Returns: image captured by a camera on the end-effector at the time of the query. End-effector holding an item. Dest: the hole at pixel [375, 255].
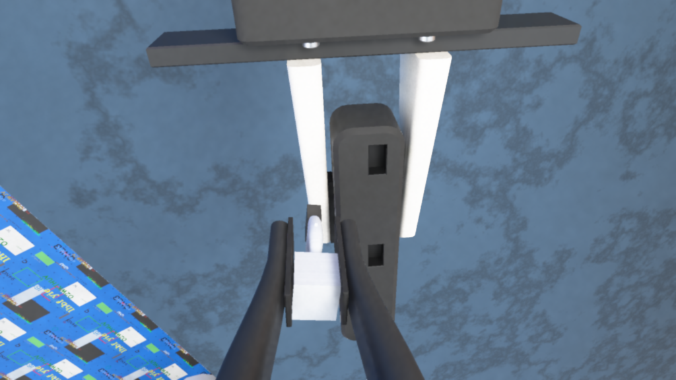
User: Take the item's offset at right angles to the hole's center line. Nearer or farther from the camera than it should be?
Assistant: nearer
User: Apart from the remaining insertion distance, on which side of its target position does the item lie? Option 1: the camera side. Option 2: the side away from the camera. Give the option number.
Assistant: 1
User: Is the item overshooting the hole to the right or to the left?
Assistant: left
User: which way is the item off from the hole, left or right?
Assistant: left
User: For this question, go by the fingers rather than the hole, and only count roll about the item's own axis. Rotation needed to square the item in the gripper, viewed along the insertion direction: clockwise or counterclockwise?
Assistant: Counterclockwise
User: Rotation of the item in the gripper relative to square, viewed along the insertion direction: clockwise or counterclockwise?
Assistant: Clockwise
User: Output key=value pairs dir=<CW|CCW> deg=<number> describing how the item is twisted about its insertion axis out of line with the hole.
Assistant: dir=CW deg=9
